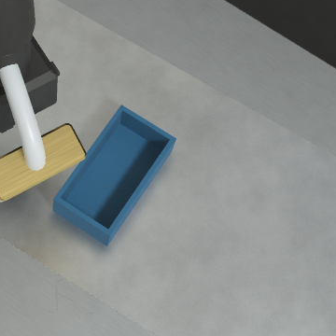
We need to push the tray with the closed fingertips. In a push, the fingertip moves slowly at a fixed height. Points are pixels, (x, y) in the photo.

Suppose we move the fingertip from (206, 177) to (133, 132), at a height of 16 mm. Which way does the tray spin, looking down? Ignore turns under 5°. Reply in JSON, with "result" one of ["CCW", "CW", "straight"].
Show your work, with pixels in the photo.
In the photo, it goes mostly left.
The center of mass is at (114, 176).
The push's line passes above the center of mass.
Pushing left, above the center of mass, turns it counterclockwise.
Answer: {"result": "CCW"}
